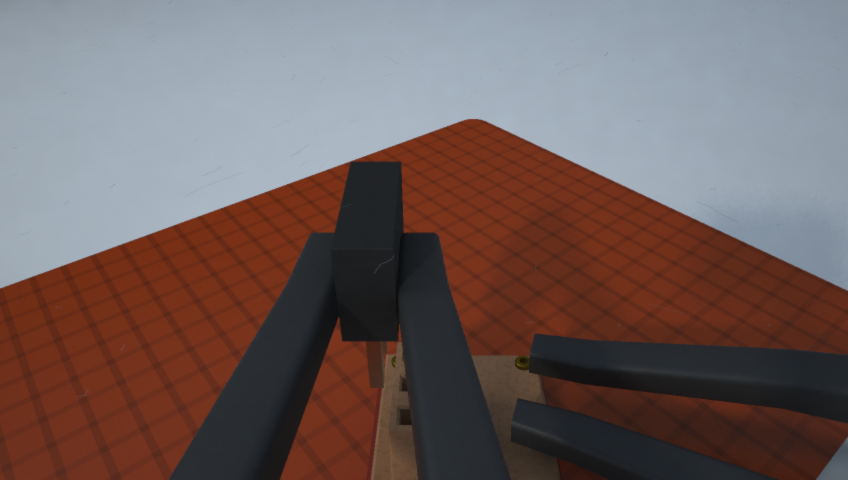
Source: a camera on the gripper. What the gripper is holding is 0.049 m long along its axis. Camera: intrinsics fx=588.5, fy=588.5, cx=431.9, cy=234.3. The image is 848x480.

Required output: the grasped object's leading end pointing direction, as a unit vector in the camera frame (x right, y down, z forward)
[0.00, 0.81, 0.59]

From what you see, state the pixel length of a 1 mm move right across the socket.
3.5

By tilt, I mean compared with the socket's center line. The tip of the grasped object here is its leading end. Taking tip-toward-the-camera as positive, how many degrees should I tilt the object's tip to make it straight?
5 degrees

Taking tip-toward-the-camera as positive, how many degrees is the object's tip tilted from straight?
-5 degrees

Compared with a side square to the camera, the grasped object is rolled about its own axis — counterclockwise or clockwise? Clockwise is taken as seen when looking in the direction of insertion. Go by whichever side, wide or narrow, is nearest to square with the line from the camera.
Clockwise

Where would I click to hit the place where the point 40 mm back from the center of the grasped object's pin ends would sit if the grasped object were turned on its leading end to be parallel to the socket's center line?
[373, 224]

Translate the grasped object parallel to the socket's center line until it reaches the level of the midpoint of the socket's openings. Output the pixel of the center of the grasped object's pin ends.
[382, 376]

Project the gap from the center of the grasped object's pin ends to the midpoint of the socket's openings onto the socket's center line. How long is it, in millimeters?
10.5 mm

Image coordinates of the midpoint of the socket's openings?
[411, 382]

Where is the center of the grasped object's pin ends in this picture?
[380, 348]

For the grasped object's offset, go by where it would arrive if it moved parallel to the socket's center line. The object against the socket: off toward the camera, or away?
away

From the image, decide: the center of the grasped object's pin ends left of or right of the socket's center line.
Left

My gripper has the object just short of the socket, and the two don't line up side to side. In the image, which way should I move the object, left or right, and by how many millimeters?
Right, 8.3 mm

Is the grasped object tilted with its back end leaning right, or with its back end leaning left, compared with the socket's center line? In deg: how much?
0°

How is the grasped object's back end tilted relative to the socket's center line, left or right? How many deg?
0°
